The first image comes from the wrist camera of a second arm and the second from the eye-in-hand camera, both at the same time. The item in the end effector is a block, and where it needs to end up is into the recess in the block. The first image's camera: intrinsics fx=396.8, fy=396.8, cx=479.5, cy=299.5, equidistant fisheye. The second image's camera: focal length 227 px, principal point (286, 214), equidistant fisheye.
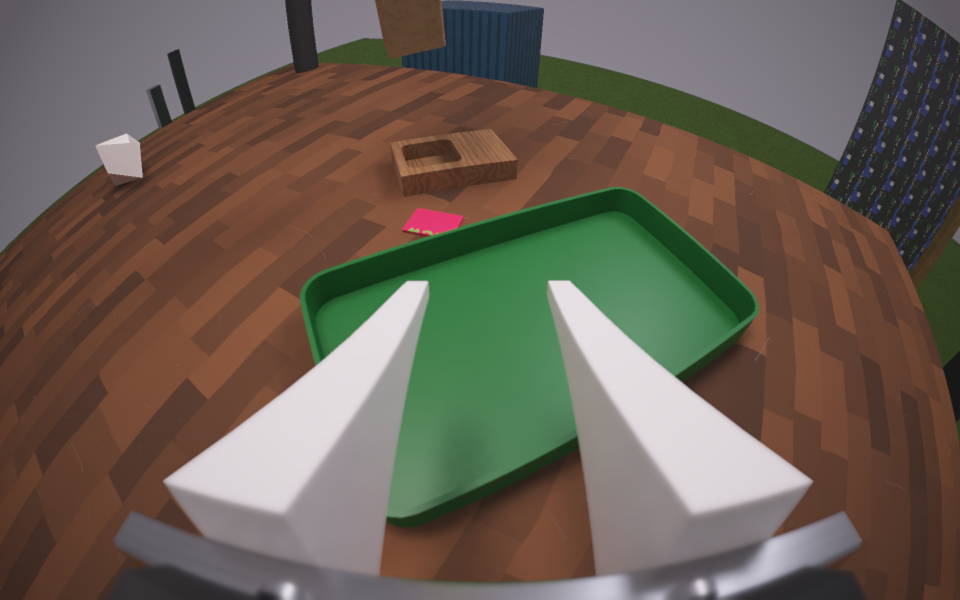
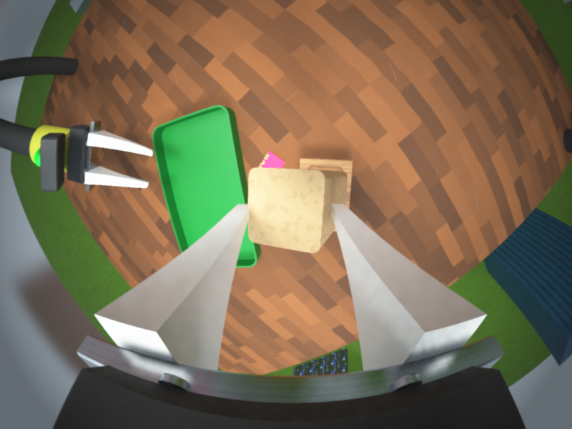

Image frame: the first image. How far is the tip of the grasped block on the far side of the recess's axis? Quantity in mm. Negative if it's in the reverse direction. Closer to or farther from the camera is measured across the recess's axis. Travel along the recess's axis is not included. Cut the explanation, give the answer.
-1

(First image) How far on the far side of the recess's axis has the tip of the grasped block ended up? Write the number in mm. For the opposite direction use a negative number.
-1

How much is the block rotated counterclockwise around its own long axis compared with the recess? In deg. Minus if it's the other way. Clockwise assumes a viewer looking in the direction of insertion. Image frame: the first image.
0

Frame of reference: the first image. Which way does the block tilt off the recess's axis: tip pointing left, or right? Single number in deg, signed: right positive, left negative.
5

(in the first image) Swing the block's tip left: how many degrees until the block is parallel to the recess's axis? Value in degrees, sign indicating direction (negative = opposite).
5

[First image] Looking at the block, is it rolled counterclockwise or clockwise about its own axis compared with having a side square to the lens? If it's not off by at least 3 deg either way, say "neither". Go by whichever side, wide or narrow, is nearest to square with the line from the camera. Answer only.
Counterclockwise

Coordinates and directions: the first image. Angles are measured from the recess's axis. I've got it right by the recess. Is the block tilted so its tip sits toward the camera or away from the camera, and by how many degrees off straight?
Tip away from the camera, 13°
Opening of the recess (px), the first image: (430, 152)
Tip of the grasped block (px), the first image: (413, 42)
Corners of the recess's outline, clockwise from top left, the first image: (400, 145), (449, 138), (463, 160), (408, 168)
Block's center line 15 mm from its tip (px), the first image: (410, 22)
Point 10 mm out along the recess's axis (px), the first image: (429, 140)
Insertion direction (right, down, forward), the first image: [-0.02, 0.67, 0.74]
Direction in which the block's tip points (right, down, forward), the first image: [0.04, 0.48, 0.88]
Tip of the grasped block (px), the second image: (323, 193)
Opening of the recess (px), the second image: (325, 183)
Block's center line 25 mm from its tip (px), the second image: (314, 197)
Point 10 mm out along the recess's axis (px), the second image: (324, 184)
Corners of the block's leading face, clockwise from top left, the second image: (301, 168), (347, 171), (344, 219), (299, 214)
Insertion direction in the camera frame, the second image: [0.19, -0.32, 0.93]
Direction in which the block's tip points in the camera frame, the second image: [0.38, -0.17, 0.91]
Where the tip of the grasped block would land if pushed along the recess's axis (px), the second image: (325, 175)
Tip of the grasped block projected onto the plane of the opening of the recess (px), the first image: (419, 154)

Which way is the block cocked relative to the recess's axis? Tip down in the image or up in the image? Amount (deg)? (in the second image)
8 deg down
